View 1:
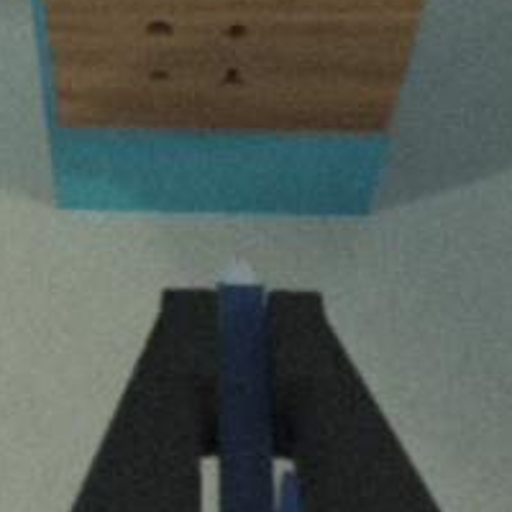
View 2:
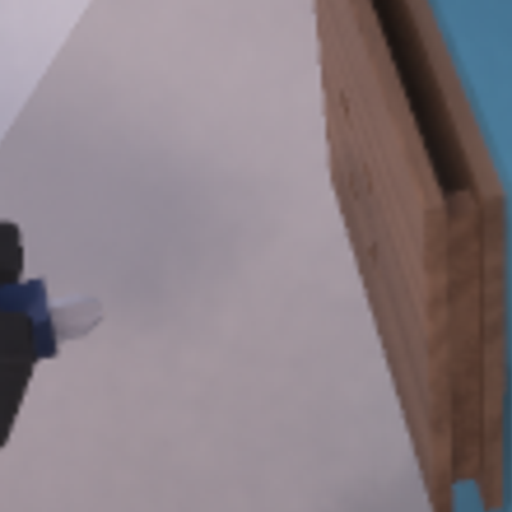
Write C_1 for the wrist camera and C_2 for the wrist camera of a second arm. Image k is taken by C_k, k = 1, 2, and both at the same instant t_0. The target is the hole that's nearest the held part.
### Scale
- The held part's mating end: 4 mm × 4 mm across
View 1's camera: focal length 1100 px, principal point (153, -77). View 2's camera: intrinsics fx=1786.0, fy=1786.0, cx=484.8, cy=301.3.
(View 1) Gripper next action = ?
It's lined up and straight, so guide it straight in.
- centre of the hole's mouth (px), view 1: (232, 77)
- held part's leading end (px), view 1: (237, 255)
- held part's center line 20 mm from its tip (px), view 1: (242, 404)
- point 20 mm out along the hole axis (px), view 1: (235, 191)
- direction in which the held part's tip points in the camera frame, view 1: [0.02, -0.72, 0.69]
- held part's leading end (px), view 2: (102, 306)
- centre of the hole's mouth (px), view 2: (373, 254)
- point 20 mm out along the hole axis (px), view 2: (194, 289)
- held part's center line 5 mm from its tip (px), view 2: (55, 316)
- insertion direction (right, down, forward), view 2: [0.97, -0.19, 0.18]
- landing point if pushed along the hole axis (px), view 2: (373, 254)
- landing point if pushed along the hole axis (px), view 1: (232, 77)
